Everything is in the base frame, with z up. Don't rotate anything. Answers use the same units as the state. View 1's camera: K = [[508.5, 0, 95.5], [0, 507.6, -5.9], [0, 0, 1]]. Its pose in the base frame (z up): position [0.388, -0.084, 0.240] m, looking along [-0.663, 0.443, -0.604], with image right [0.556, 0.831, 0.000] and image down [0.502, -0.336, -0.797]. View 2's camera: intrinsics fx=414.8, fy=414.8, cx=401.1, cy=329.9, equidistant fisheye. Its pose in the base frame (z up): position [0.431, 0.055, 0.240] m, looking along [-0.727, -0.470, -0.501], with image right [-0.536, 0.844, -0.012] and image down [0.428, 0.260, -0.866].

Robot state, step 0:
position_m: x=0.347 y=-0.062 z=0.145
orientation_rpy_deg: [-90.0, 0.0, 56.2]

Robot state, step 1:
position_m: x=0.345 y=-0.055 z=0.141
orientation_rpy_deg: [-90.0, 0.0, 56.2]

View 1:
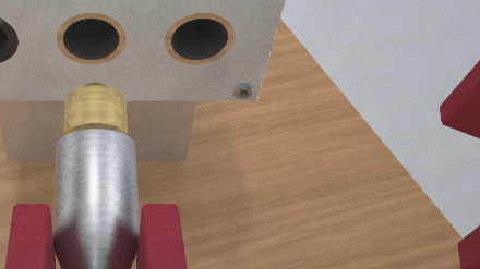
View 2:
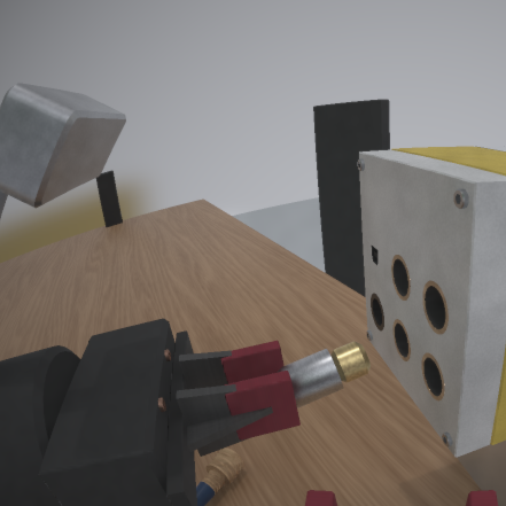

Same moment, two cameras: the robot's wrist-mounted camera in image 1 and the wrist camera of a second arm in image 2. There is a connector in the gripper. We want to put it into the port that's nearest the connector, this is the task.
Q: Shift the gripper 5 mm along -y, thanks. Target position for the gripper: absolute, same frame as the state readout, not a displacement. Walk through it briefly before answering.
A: Now at x=0.345 y=-0.055 z=0.141
Move by x=0.000 y=-0.005 z=0.000
x: 0.345 + 0.000 = 0.345
y: -0.055 - 0.005 = -0.060
z: 0.141 + 0.000 = 0.141
Answer: x=0.345 y=-0.060 z=0.141
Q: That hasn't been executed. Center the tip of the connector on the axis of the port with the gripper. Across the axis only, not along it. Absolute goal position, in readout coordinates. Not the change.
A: x=0.344 y=-0.056 z=0.143
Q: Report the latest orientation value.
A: [-90.0, 0.0, 56.2]
